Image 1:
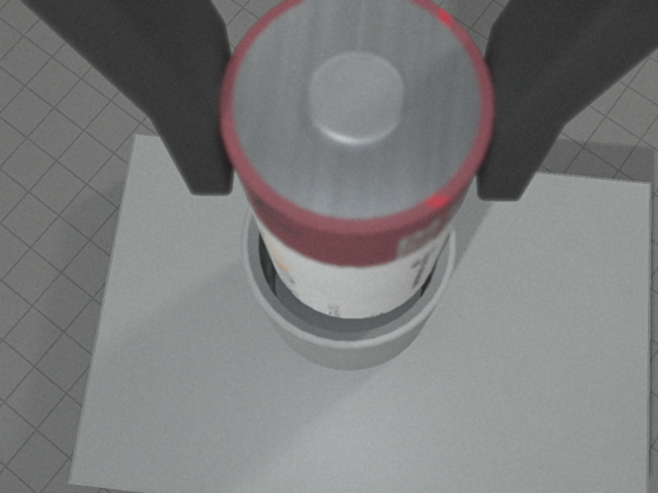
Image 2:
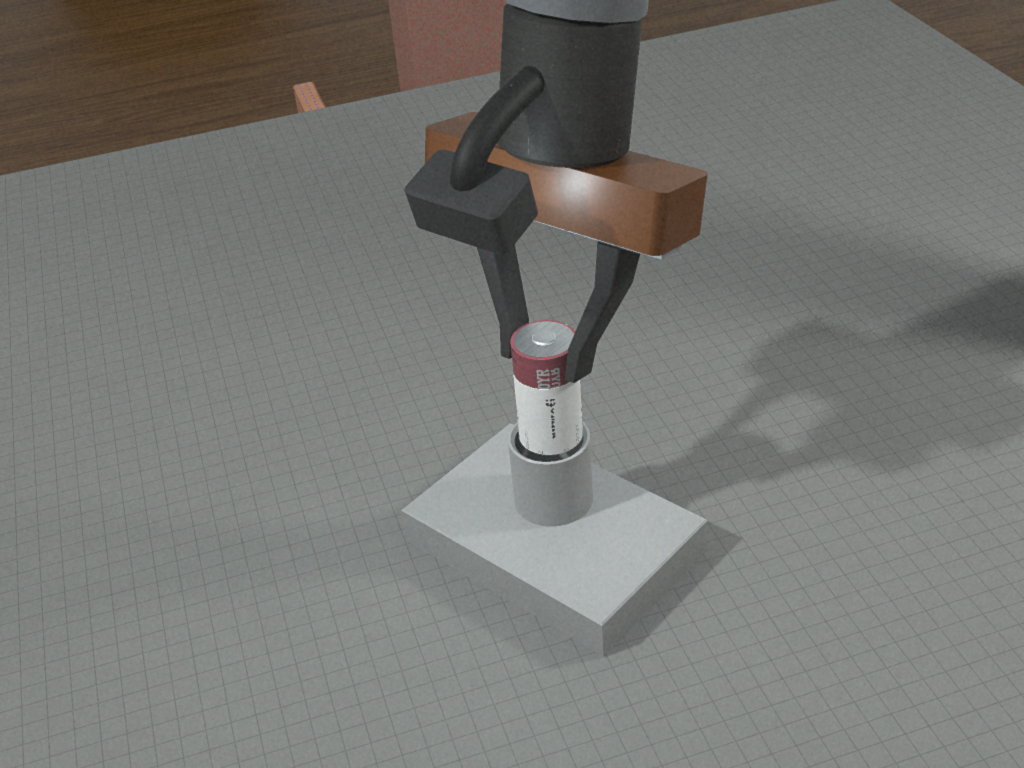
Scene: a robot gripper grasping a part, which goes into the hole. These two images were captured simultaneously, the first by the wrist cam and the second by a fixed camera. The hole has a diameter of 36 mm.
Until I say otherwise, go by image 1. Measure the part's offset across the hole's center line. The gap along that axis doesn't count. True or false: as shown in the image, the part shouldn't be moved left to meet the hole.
False
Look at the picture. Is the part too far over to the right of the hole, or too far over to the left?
right
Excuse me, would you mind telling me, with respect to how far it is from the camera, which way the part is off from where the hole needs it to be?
Too far from the camera
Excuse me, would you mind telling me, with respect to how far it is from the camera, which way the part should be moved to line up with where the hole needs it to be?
Nearer the camera
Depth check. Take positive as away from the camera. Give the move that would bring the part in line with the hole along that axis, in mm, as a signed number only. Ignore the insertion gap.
-0.6
